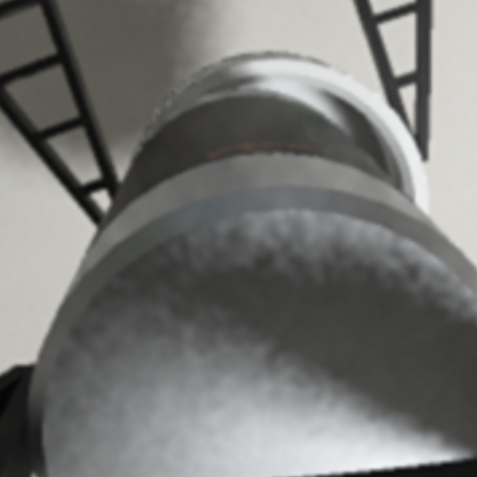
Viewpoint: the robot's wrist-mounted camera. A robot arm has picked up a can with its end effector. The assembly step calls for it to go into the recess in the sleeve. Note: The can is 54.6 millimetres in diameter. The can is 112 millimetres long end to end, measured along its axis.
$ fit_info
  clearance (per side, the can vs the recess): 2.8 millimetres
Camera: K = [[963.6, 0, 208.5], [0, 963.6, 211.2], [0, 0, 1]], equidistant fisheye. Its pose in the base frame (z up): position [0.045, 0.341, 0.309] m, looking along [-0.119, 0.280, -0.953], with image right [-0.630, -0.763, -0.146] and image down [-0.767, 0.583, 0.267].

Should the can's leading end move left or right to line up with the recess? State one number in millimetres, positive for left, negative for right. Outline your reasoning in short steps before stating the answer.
Leading end at (247, 213), recess at (277, 214)
Gap along the axis ≈ 9.7 mm
Pushed straight in, it lands at (245, 204)
Its miss has a component of 31.5 px left
Scale that way ≈ 4.42 px/mm
Offset = 31.5 / 4.42 = 7.1 mm
So: -7.1
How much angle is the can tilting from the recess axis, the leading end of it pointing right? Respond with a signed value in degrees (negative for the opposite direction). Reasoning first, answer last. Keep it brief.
Leading end at (247, 213)
50 mm back along its center line: (257, 279)
If it were straight, that would be at (257, 279)
The difference has a component of 0.0 px left
At about 6.04 px/mm, that's 0.0 / 6.04 = 0.0 mm
Its rear end leans asin(0.0 / 50) = 0° that way
So: 0
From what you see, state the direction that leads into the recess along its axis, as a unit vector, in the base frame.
[0.05, 0.15, -0.99]
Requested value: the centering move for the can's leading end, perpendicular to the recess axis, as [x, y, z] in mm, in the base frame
[-6.2, -4.0, -0.9]
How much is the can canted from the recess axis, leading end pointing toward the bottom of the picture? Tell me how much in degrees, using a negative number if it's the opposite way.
0
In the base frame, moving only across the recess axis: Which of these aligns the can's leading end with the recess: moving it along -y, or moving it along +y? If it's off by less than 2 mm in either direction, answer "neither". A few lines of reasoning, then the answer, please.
Move right ≈ 7.1 mm, along [-0.63, -0.76, -0.14]
Move toward the bottom of the picture ≈ 2.2 mm, along [-0.77, 0.63, 0.06]
y: 7.1 × -0.76 + 2.2 × 0.63 = -4.0 mm
So: -y
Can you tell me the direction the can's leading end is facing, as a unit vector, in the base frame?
[0.05, 0.15, -0.99]
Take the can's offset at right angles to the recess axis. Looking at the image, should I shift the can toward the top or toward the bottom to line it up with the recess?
Shift it toward the bottom of the image.
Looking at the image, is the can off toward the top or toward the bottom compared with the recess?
It's off toward the top of the image.
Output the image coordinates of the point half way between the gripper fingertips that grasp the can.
(272, 391)
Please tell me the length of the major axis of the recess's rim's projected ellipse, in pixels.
263
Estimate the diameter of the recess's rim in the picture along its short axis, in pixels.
255
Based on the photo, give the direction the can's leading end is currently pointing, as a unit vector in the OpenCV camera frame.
[0.00, -0.21, 0.98]
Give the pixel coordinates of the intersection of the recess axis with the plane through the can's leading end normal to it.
(280, 223)
